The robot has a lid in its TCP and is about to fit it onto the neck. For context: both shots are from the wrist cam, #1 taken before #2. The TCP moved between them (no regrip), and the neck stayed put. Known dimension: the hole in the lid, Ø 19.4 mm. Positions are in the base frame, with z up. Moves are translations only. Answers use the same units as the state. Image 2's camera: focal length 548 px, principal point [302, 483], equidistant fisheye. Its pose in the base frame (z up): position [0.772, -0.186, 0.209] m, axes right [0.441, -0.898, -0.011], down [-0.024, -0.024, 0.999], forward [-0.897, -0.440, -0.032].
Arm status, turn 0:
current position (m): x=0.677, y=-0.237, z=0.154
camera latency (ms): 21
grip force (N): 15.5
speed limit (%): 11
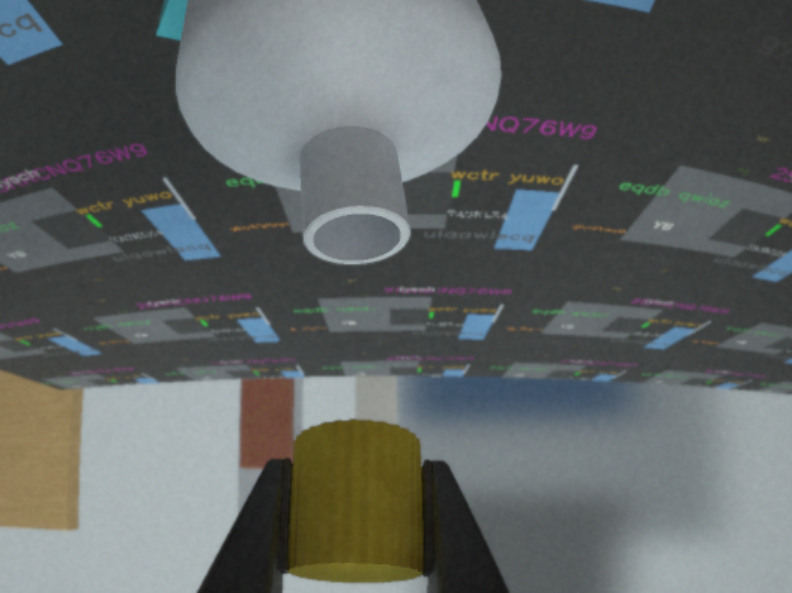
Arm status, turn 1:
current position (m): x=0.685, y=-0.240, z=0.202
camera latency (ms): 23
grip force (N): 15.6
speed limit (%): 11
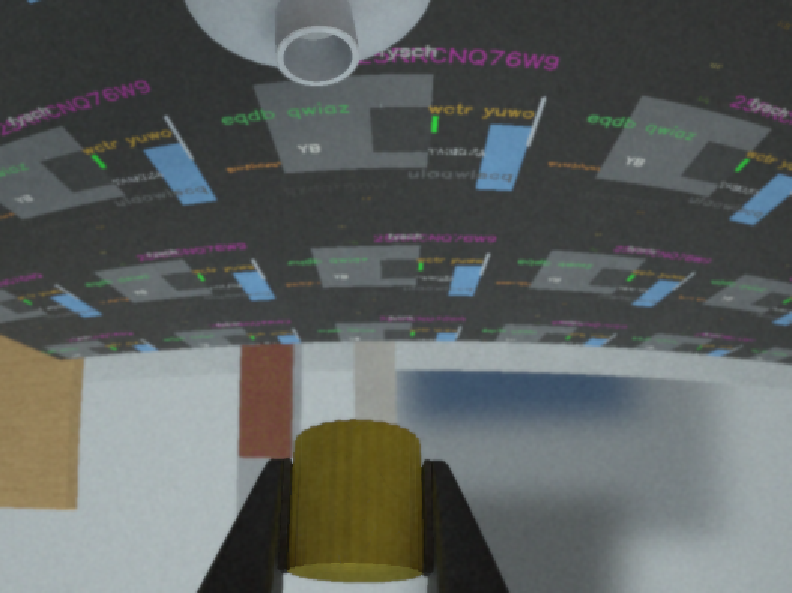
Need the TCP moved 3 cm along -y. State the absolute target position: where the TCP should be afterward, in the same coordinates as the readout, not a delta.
x=0.685, y=-0.270, z=0.202
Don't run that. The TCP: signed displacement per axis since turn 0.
x=0.008, y=-0.003, z=0.048
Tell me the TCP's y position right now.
-0.240 m
